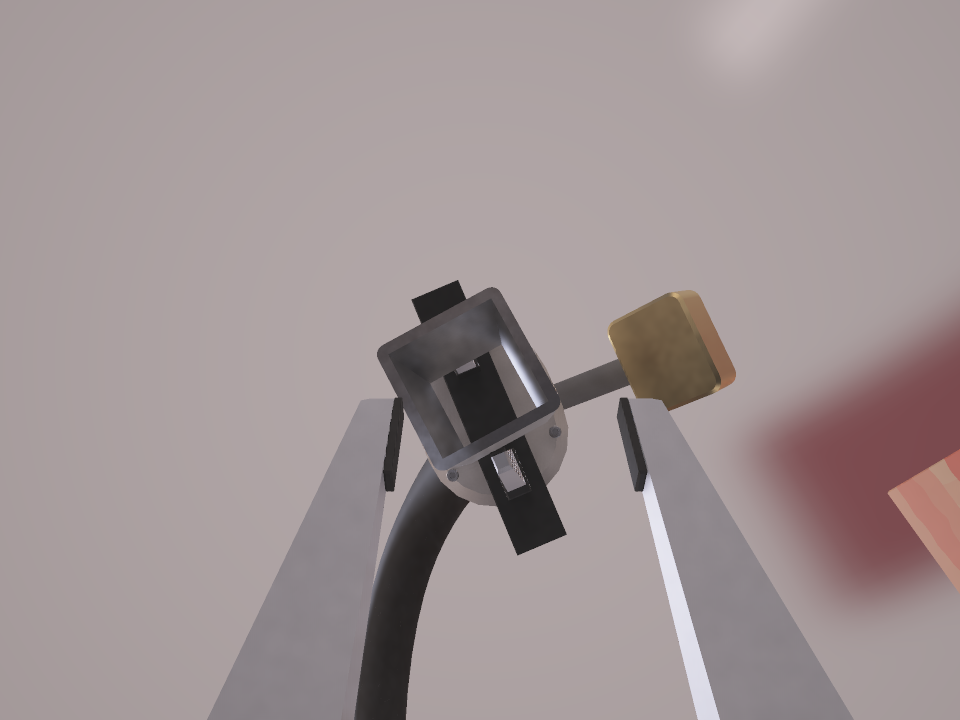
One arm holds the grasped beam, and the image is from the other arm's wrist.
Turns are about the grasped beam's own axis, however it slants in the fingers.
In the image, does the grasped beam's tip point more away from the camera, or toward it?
toward
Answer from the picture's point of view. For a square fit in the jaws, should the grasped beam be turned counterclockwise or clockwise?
clockwise
